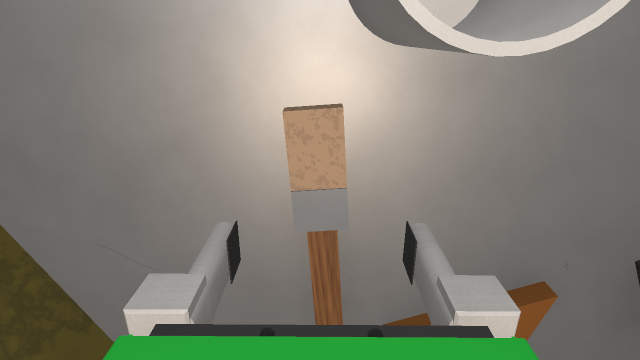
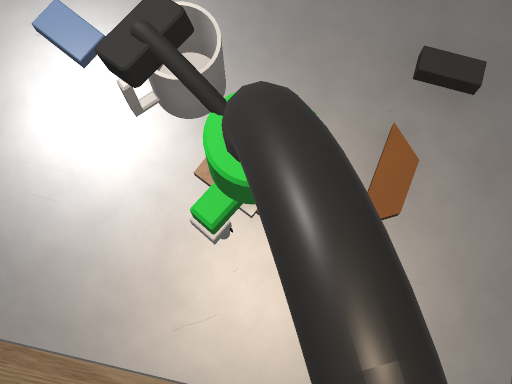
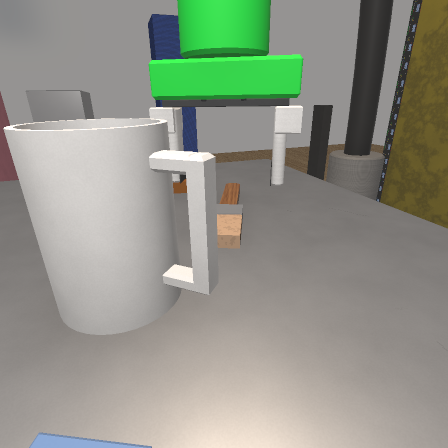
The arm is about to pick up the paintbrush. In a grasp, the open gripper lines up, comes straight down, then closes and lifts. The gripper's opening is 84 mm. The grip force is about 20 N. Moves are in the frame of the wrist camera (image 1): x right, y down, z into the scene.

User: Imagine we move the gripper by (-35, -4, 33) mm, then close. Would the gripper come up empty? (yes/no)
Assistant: yes

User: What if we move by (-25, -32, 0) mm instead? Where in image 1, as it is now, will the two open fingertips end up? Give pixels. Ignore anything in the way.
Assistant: (190, 176) and (355, 177)

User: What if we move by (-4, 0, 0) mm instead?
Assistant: (231, 240) and (396, 241)

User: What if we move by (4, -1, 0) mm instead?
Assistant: (247, 238) and (412, 239)

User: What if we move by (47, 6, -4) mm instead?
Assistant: (331, 252) and (500, 253)
